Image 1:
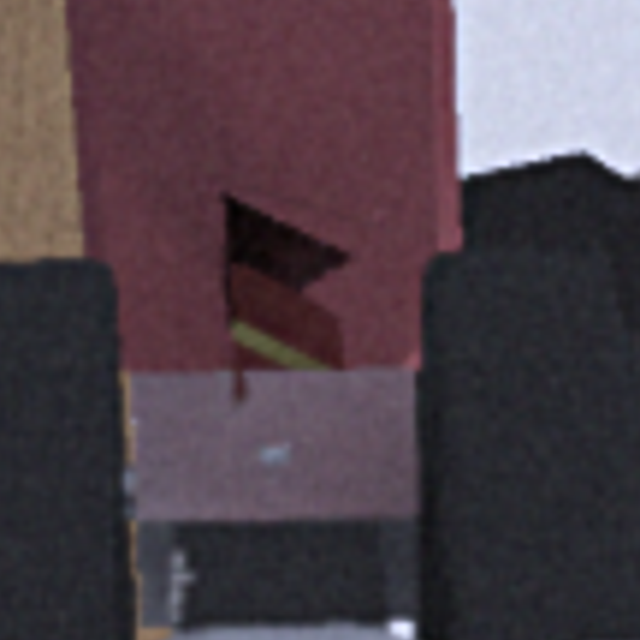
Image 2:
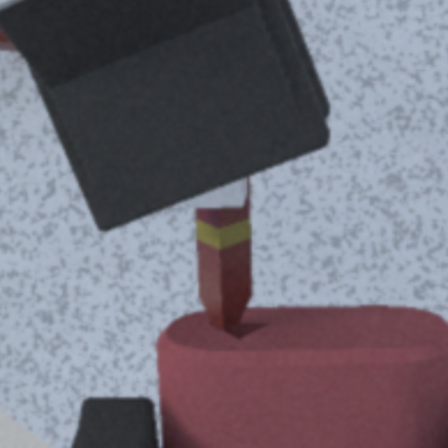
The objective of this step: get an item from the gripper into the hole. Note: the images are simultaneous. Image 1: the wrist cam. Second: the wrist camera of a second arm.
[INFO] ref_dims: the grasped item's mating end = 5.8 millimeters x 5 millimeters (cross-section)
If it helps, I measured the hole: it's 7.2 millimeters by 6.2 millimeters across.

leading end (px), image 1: (268, 295)
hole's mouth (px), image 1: (267, 262)
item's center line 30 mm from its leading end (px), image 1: (279, 604)
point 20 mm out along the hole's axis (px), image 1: (274, 450)
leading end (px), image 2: (225, 325)
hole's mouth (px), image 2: (240, 327)
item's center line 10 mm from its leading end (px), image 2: (222, 234)
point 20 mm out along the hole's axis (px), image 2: (235, 140)
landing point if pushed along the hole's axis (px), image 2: (225, 327)
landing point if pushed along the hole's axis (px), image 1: (268, 294)
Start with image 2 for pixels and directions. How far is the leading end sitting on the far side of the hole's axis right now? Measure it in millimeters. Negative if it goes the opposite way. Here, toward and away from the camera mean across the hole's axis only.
0.1
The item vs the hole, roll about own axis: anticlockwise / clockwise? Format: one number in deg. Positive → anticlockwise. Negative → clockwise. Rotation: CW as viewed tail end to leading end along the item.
-2
